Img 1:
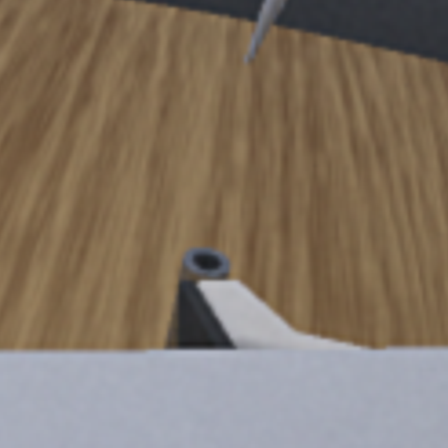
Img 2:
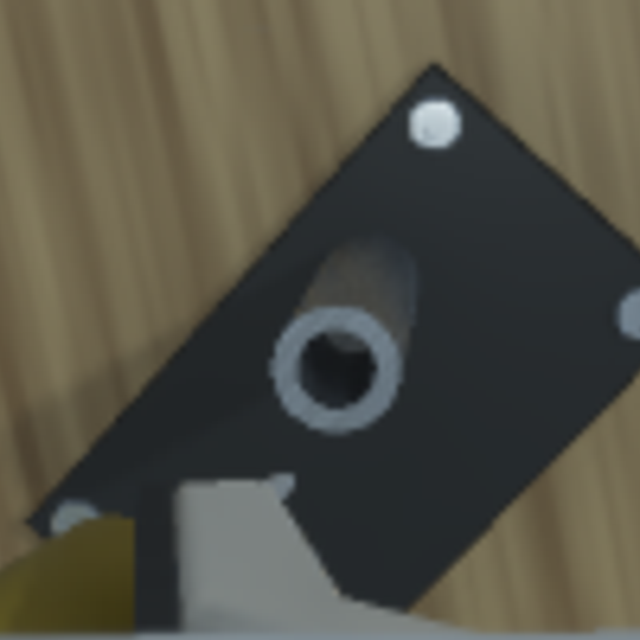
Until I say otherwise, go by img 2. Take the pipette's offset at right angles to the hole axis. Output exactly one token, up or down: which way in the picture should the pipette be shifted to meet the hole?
down
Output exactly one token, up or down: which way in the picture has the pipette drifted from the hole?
up
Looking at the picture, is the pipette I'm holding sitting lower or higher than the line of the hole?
higher
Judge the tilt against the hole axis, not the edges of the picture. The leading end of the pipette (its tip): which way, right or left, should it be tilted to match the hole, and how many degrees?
Left, 12°
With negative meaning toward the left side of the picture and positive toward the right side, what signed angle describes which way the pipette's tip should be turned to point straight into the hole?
-12°
